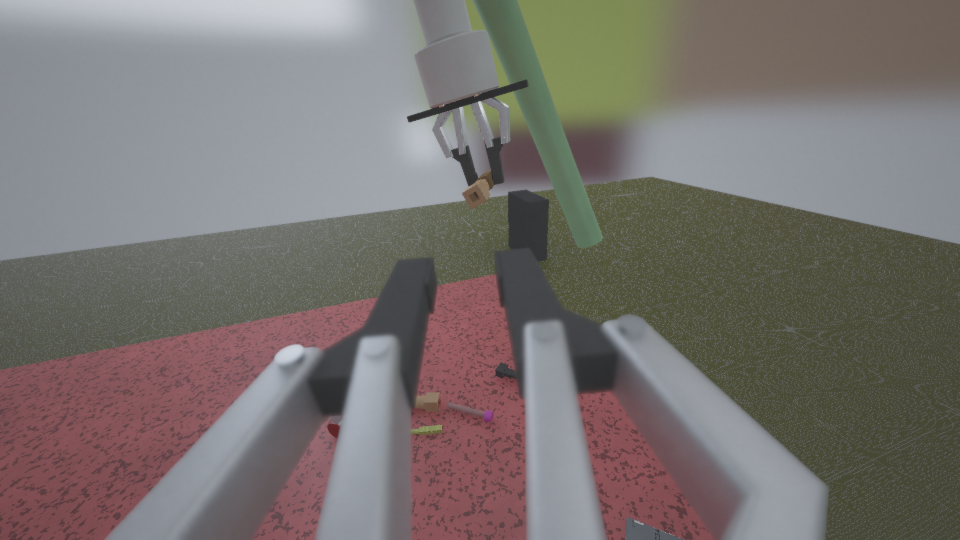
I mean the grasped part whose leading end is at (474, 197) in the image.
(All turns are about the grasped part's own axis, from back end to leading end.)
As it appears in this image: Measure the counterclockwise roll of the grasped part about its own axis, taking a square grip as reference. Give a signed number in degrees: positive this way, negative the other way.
16
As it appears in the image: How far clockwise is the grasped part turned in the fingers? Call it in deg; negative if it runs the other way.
-16
